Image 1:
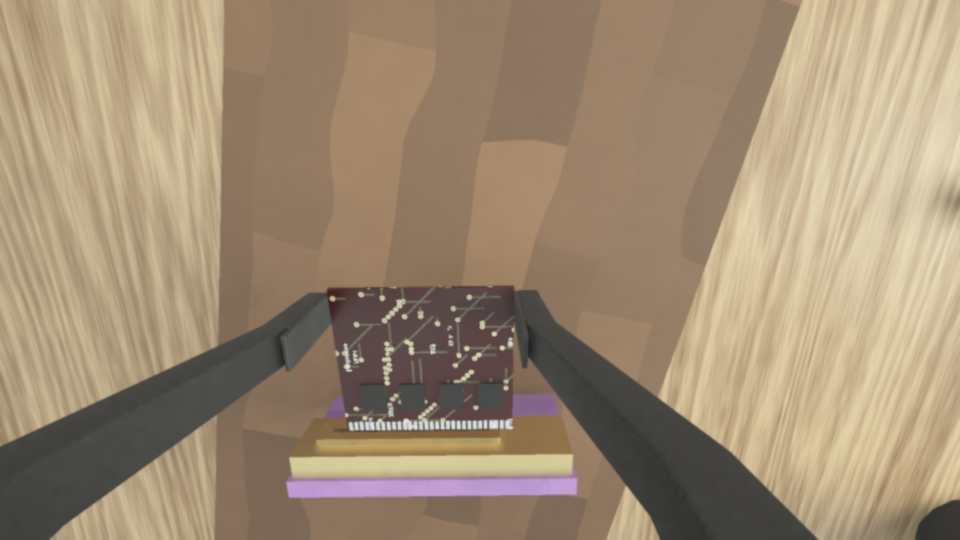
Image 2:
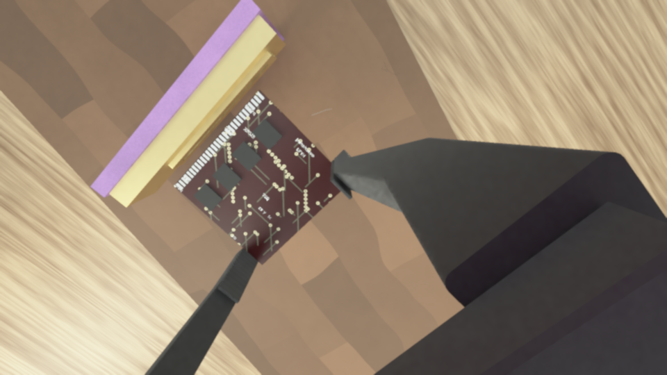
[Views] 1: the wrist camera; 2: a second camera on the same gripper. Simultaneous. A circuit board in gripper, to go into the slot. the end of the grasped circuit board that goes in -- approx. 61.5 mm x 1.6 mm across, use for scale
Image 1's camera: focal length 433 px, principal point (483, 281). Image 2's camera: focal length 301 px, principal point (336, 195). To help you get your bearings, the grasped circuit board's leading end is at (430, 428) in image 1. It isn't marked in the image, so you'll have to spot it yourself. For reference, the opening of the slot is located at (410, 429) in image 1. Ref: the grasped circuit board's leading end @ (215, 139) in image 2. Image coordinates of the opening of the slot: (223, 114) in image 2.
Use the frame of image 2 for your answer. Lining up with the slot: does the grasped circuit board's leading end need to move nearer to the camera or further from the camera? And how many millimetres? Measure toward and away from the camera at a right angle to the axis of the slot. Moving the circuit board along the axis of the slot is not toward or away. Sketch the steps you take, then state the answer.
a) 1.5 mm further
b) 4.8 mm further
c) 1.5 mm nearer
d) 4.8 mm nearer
Image 2: leading end at (215, 139), slot at (223, 114)
Image 1: leading end at (430, 428), slot at (410, 429)
Let g be the gap along the axis, d the offset away from image 2's camera, and s the offset downward in image 2
s ≈ 11.2 mm
In image 2 it looks 4.9 mm out along the axis: 0.98 g + 0.21 d - 0.01 s = 4.9
In image 1 it looks 7.4 mm across the axis (right is positive): 0.49 d + 0.87 s = 7.4
Solving: g = 6.1 mm, d = -4.8 mm
So: b
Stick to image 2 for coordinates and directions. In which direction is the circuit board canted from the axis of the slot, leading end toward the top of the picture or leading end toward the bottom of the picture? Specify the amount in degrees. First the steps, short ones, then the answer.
Leading end at (215, 139)
50 mm back along its center line: (294, 215)
If it were straight, that would be at (295, 213)
The difference has a component of 1.9 px toward the bottom of the picture
At about 2.07 px/mm, that's 1.9 / 2.07 = 0.9 mm
Its tail end leans asin(0.9 / 50) = 1° that way, so its leading end points toward the top of the picture
So: Up, 1°
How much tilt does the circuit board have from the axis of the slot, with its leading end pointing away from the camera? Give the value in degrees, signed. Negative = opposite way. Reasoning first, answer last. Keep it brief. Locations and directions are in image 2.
If it were straight, the circuit board would be seen about 80° from end-on
It's seen about 77° from end-on
Its tail end leans 80 - 77 = 3° nearer to the camera, so its leading end points further from the camera
So: 3
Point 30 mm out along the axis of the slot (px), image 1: (405, 361)
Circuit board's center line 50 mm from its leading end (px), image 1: (421, 306)
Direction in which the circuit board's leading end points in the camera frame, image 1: [0.01, 0.93, 0.36]
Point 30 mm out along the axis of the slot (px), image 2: (271, 159)
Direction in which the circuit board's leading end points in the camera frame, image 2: [-0.70, -0.70, -0.16]
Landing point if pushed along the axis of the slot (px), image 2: (204, 130)
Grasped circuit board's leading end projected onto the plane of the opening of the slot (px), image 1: (431, 442)
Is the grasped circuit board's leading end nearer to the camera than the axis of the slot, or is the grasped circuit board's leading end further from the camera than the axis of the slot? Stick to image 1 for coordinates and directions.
Nearer
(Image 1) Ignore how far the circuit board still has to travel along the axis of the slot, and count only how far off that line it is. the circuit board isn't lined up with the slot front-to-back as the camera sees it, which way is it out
forward, toward the camera
